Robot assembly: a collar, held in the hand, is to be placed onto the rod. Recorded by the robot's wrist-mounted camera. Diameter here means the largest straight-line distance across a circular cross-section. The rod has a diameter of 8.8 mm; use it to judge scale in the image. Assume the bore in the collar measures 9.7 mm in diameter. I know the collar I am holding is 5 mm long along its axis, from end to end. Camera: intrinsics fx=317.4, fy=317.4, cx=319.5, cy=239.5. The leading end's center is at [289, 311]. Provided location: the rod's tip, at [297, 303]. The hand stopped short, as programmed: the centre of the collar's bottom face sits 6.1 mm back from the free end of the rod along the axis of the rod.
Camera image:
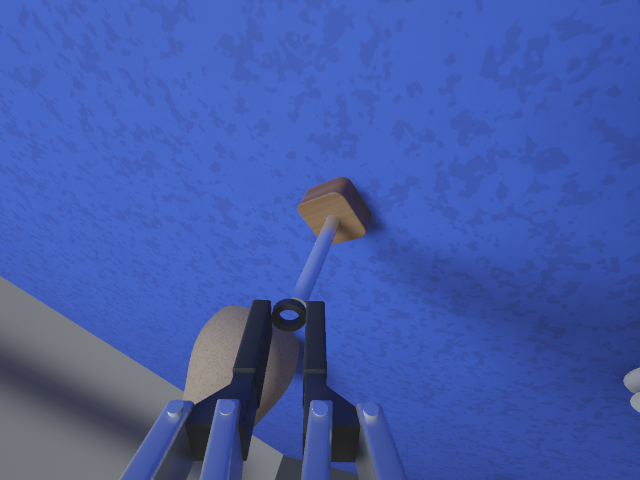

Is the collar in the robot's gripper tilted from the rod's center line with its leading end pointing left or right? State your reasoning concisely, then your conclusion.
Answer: Leading end at [289, 311]
10 mm back along its center line: [287, 326]
If it were straight, that would be at [281, 330]
The difference has a component of 4.4 px right
At about 2.24 px/mm, that's 4.4 / 2.24 = 2.0 mm
Its tail end leans asin(2.0 / 10) = 12° that way, so its leading end points left
Final answer: Left
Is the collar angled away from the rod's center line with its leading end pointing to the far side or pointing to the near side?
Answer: Far side
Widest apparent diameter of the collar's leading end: 34 px
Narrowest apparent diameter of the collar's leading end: 27 px
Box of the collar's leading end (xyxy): [272, 298, 306, 324]
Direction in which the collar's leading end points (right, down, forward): [-0.01, -0.45, 0.89]
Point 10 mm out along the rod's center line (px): [290, 320]
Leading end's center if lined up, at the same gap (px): [293, 313]
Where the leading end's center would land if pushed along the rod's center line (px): [294, 301]
